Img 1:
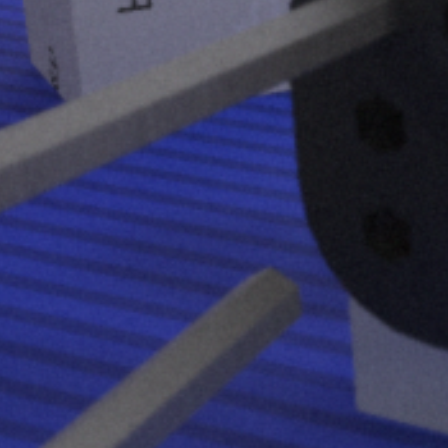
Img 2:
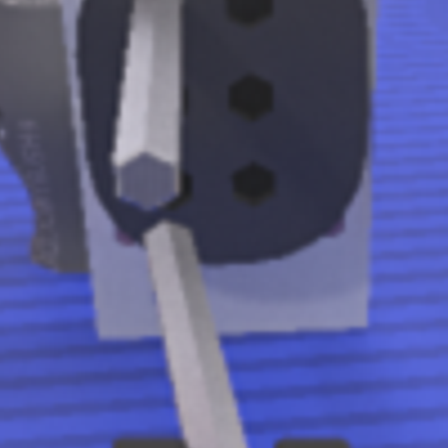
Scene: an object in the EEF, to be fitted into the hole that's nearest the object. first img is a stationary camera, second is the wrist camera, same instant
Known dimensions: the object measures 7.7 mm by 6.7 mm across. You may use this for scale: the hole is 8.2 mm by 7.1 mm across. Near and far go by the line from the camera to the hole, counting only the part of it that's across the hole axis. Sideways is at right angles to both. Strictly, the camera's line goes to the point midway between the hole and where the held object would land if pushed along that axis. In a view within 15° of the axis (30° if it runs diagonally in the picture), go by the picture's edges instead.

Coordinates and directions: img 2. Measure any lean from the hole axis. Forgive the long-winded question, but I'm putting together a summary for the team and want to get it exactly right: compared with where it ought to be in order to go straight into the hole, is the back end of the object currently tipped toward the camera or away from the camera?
Away
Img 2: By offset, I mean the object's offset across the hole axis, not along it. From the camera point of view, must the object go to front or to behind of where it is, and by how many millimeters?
To behind, 0.9 mm
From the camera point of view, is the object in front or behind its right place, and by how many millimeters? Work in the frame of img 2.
In front, 0.9 mm
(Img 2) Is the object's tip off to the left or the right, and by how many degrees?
The left, 7°
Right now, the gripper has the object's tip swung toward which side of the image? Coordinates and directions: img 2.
Left
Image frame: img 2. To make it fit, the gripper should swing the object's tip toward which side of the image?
Right
